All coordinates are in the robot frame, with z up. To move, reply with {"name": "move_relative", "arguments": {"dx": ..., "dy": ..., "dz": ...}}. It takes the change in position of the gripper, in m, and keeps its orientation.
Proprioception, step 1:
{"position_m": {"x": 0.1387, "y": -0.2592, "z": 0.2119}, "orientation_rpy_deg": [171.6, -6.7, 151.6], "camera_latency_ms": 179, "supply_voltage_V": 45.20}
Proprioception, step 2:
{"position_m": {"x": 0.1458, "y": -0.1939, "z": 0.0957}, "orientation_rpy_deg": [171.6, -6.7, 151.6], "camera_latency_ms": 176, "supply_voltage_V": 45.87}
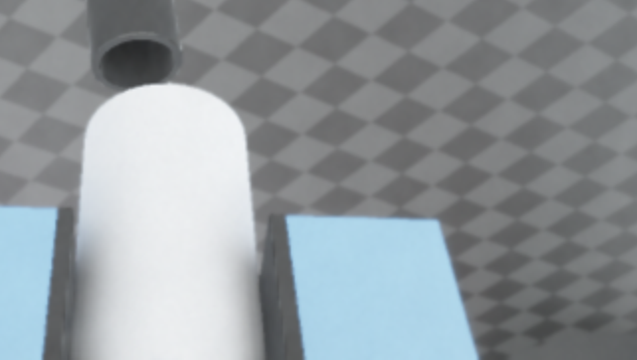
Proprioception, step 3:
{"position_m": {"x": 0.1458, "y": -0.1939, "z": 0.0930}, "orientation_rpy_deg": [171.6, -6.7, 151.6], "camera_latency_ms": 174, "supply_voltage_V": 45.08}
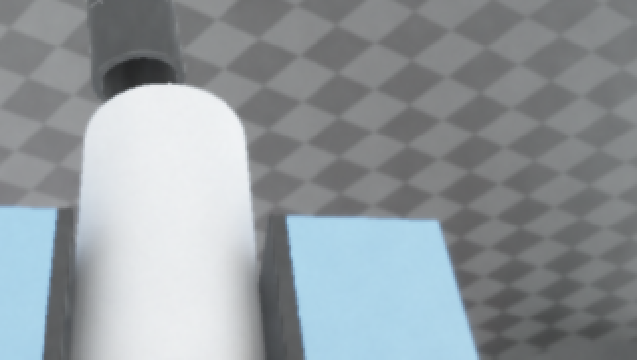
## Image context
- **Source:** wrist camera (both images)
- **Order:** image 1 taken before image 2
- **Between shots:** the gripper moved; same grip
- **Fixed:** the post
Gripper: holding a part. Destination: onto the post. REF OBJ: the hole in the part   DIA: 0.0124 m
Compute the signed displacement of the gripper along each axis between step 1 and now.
{"x": 0.0071, "y": 0.0653, "z": -0.1189}
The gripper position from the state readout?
{"x": 0.1458, "y": -0.1939, "z": 0.0930}
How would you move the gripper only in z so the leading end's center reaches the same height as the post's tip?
{"name": "move_relative", "arguments": {"dx": 0.0000, "dy": 0.0000, "dz": -0.0080}}
